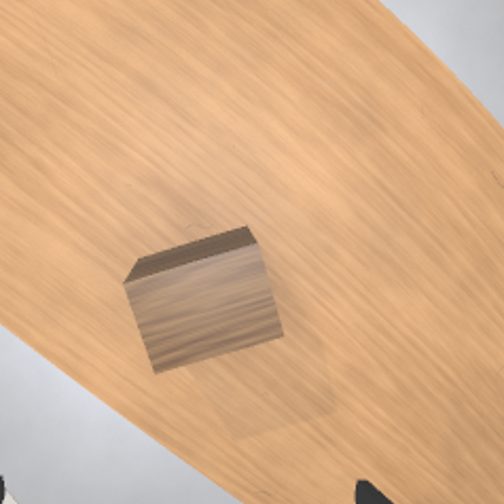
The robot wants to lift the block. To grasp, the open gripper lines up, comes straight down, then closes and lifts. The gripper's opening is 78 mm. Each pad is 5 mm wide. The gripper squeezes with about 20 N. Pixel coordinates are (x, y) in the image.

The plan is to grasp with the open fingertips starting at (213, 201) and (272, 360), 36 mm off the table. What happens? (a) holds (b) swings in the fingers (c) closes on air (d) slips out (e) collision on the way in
a
